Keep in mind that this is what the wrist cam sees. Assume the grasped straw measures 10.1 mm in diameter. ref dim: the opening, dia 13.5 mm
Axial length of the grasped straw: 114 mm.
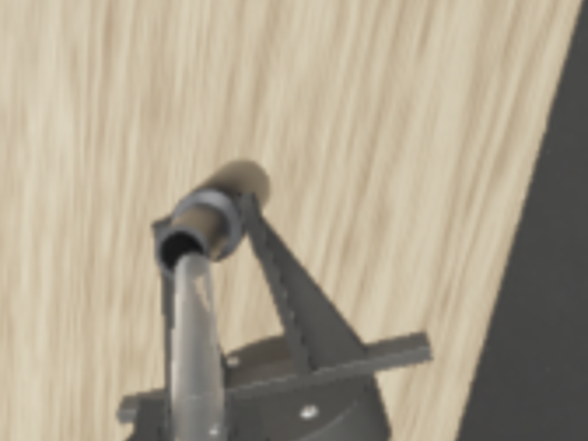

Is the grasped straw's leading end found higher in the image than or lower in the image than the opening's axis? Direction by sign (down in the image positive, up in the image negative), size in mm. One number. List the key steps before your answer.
Tip at (194, 270), opening at (181, 253)
Gap along the axis ≈ 2.7 mm
Pushed straight in, it lands at (196, 267)
Its miss has a component of 13.3 px down in the image
Scale that way ≈ 3.31 px/mm
Offset = 13.3 / 3.31 = 4.0 mm
So: 4.0
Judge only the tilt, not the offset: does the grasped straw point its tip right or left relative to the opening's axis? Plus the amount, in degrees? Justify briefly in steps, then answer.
Tip at (194, 270)
50 mm back along its center line: (196, 338)
If it were straight, that would be at (145, 331)
The difference has a component of 49.0 px right
At about 4.3 px/mm, that's 49.0 / 4.3 = 11.4 mm
Its back end leans asin(11.4 / 50) = 13° that way, so its tip points left
So: left, 13°
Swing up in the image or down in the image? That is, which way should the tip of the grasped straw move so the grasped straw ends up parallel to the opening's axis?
down
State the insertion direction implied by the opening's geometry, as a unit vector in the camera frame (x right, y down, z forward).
[0.20, -0.32, 0.92]
